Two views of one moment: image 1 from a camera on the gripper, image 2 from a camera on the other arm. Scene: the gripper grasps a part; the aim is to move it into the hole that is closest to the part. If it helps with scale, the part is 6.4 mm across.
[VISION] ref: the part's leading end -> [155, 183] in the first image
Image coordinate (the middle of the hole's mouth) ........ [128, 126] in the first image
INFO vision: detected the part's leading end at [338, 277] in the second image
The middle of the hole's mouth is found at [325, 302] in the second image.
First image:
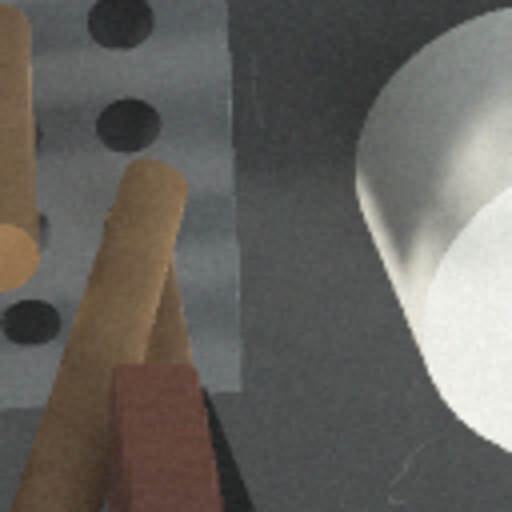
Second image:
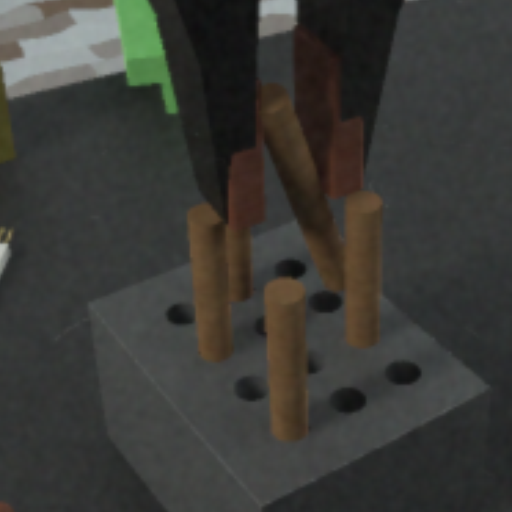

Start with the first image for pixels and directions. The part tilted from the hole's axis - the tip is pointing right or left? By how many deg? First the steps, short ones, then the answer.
Tip at [155, 183]
30 mm back along its center line: [68, 472]
If it were straight, that would be at [204, 450]
The difference has a component of 139.7 px left
At about 13.3 px/mm, that's 139.7 / 13.3 = 10.5 mm
Its back end leans asin(10.5 / 30) = 20° that way, so its tip points right
=> 20 degrees right
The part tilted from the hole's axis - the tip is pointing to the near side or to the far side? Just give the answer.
near side
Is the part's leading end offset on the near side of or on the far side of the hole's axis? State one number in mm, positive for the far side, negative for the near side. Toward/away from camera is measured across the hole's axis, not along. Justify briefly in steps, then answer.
The first image: tip at [155, 183], hole at [128, 126]
The second image: tip at [338, 277], hole at [325, 302]
Let g be the gap along the axis, d the offset away from the first image's camera, and s the offset to the right in the first image
s ≈ 1.6 mm
In the first image it looks 5.7 mm out along the axis: 0.59 g + 0.81 d - 0.01 s = 5.7
In the second image it looks 4.7 mm out along the axis: 0.76 g - 0.5 d + 0.41 s = 4.7
Solving: g = 6.7 mm, d = 2.2 mm
=> 2.2
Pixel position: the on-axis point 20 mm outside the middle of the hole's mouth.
[151, 267]
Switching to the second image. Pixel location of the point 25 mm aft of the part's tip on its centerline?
[308, 200]
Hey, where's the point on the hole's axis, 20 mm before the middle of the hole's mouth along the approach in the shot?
[324, 219]
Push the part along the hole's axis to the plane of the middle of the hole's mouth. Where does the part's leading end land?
[338, 304]
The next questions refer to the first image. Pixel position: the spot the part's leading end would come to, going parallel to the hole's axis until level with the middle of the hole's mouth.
[147, 141]
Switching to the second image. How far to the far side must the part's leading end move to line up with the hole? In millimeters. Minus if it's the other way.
0.6
